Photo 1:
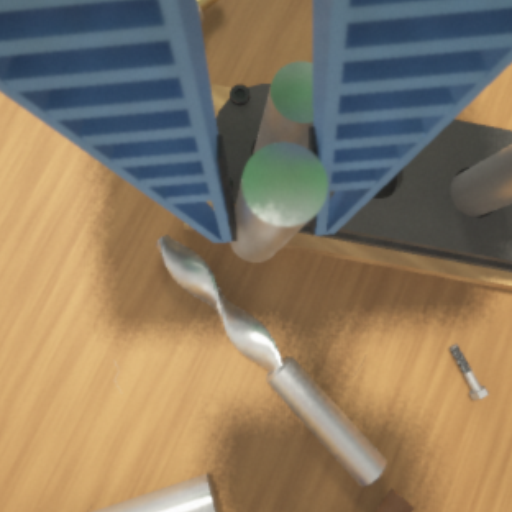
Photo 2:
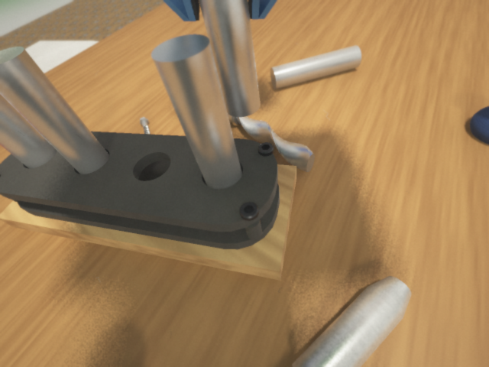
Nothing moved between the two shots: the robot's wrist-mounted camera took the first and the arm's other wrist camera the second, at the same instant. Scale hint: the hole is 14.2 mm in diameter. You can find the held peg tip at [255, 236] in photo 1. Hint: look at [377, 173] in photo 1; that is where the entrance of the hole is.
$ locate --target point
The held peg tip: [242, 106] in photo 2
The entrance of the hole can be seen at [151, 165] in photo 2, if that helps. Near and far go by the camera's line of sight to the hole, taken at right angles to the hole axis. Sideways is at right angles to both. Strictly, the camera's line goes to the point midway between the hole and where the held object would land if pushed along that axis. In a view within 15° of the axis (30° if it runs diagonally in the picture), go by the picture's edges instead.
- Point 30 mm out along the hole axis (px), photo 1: [419, 136]
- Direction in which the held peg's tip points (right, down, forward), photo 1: [-0.07, 0.17, 0.98]
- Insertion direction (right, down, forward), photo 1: [-0.07, 0.17, 0.98]
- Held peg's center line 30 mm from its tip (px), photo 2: [225, 11]
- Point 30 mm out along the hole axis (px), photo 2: [104, 91]
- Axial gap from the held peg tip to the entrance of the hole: 9 mm
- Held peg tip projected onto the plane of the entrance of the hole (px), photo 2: [246, 125]
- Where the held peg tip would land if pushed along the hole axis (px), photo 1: [252, 241]

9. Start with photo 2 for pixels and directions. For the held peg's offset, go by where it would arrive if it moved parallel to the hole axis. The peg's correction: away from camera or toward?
Toward the camera.

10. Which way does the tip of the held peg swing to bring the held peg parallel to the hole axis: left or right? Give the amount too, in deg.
0°
